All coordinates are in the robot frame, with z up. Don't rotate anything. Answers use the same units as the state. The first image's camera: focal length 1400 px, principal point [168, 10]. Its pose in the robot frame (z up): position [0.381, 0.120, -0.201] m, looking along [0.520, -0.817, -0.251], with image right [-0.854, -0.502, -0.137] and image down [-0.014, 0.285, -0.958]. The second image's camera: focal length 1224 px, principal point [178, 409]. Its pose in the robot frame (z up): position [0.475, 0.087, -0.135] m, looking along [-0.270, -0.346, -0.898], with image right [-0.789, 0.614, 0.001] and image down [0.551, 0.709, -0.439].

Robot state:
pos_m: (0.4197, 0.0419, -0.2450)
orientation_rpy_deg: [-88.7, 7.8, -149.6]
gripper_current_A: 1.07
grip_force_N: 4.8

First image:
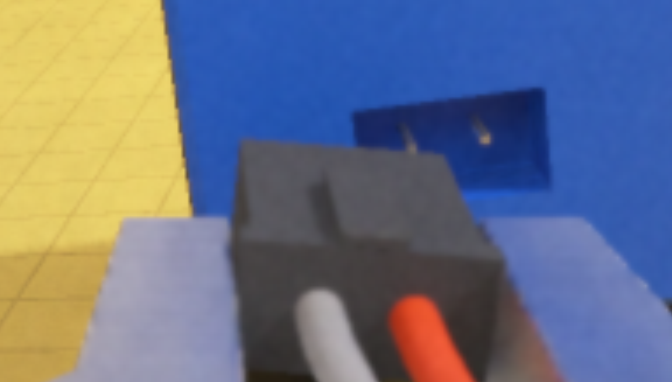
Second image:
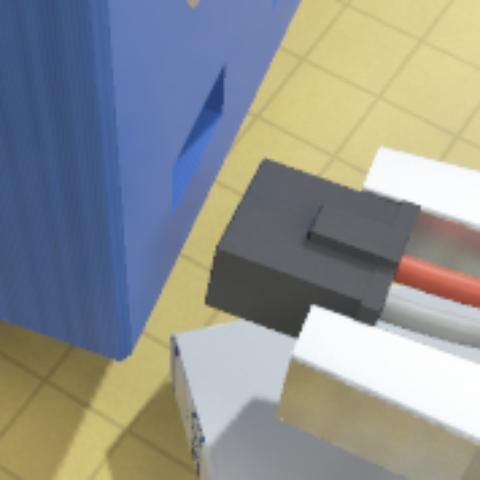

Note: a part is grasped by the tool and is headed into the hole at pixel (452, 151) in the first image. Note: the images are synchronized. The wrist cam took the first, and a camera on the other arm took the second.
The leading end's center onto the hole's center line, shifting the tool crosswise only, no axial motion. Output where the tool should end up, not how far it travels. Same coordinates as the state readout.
(0.4108, 0.0367, -0.2457)
